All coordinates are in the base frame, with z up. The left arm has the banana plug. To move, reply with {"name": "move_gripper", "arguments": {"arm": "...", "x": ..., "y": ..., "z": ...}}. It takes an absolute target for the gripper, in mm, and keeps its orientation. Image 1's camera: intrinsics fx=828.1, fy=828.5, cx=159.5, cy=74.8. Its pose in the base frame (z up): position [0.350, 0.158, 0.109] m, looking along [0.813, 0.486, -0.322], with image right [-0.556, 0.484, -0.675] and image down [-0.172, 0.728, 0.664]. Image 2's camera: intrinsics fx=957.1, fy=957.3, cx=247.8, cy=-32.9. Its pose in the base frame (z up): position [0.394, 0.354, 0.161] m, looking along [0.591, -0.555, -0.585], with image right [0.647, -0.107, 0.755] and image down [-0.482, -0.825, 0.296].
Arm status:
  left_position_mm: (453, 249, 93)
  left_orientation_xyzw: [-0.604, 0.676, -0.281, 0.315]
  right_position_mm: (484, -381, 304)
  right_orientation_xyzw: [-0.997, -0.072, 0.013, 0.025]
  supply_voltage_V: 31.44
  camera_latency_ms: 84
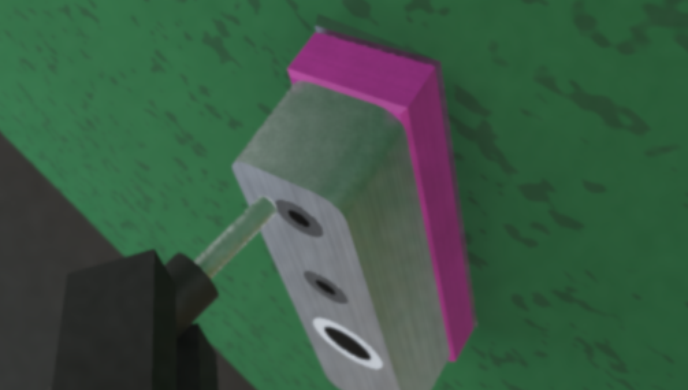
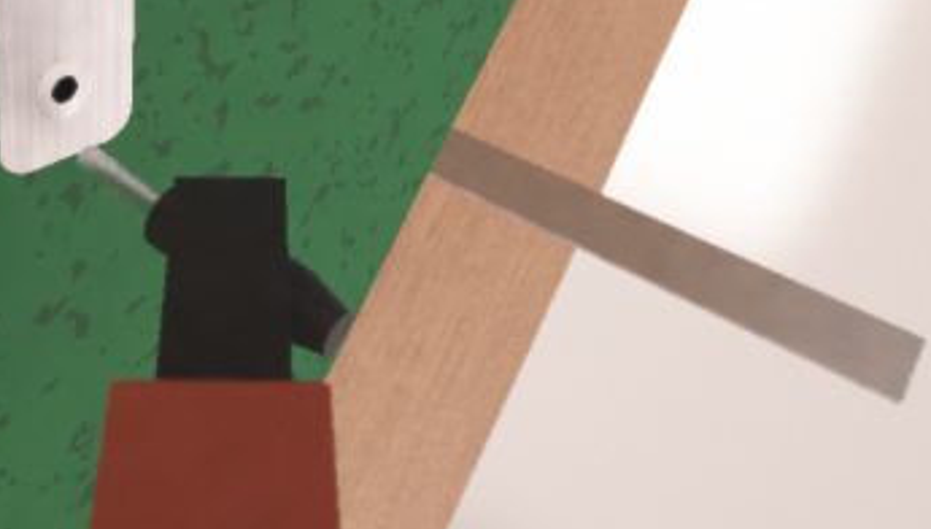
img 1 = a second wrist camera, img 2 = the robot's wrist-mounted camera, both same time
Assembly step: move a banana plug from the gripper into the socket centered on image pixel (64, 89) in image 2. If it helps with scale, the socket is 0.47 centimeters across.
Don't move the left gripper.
{"name": "move_gripper", "arguments": {"arm": "left", "x": 453, "y": 249, "z": 93}}
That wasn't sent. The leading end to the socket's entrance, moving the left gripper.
{"name": "move_gripper", "arguments": {"arm": "left", "x": 455, "y": 259, "z": 89}}
